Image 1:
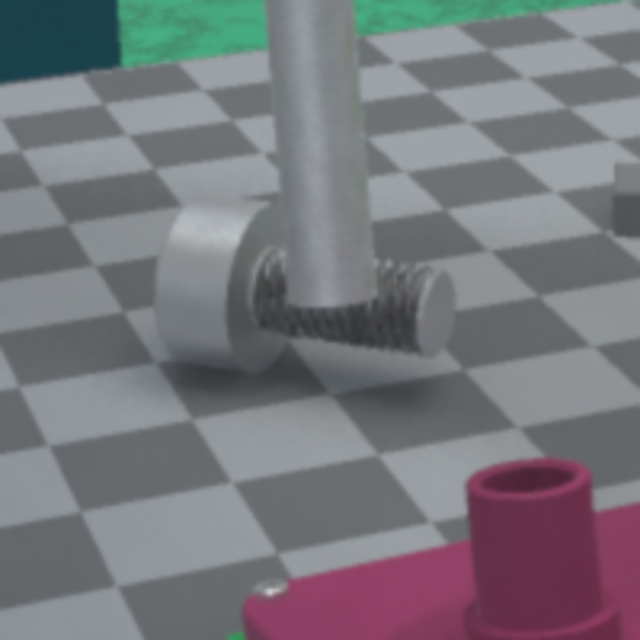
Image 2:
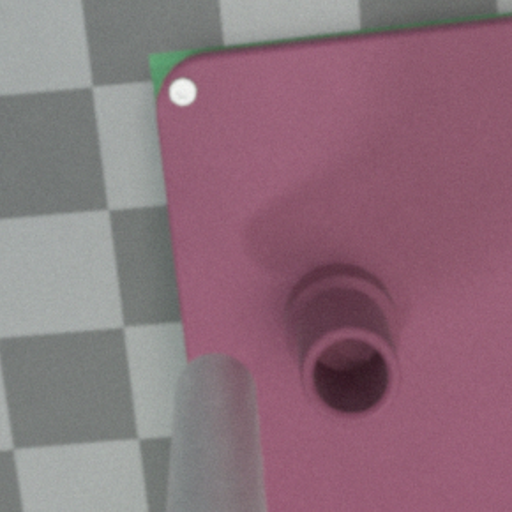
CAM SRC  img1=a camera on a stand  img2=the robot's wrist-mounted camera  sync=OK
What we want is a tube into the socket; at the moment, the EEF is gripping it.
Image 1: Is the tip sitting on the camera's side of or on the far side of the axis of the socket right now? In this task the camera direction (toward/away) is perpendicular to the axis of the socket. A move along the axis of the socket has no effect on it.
far side

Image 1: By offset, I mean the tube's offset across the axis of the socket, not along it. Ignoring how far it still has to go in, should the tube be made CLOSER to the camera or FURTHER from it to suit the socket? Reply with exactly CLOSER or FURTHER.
CLOSER

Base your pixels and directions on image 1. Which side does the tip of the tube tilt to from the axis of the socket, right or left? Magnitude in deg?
1.3° left

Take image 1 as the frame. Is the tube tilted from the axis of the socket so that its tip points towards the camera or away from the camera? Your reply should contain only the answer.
towards

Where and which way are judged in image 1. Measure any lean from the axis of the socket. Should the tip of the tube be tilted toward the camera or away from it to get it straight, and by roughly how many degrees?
Away from the camera, 2.3°
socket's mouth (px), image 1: [527, 476]
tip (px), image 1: [332, 298]
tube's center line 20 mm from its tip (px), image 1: [320, 143]
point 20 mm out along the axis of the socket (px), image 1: [512, 322]
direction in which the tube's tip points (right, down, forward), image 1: [0.08, 1.00, 0.05]
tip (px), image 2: [215, 393]
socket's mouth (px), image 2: [351, 378]
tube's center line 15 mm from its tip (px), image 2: [215, 443]
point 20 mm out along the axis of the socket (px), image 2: [362, 440]
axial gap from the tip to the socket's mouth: 24.6 mm
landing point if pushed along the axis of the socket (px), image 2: [219, 322]
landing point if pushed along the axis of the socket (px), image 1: [352, 485]

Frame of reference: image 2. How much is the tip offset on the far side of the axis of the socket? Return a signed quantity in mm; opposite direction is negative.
-10.1
